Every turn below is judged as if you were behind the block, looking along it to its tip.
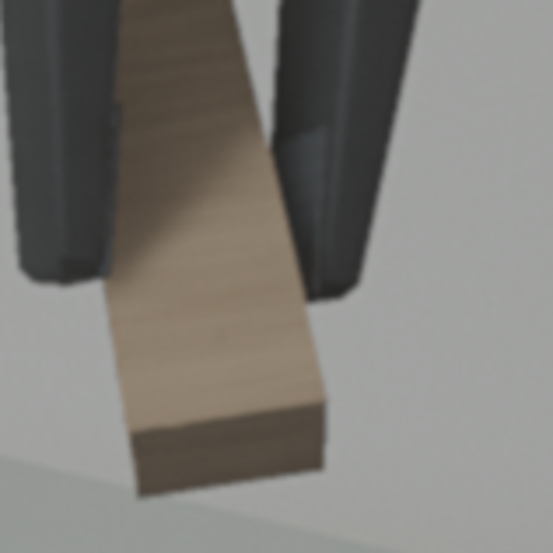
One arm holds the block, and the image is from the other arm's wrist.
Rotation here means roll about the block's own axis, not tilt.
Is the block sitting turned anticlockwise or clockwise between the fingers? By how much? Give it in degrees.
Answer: 22° clockwise
